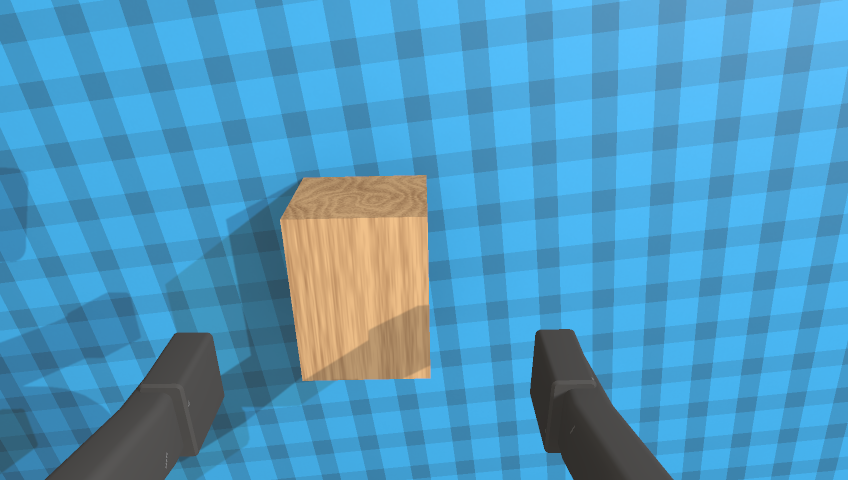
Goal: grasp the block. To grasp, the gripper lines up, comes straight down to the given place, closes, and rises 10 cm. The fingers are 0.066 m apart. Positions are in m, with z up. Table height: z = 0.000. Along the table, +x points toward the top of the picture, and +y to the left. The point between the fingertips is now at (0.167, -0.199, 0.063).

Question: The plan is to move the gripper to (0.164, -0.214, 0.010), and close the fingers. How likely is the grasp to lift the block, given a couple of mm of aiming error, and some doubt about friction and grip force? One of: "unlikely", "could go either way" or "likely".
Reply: unlikely

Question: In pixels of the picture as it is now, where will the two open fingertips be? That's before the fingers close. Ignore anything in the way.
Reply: (330, 258) and (551, 256)

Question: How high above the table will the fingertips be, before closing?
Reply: 0.010 m
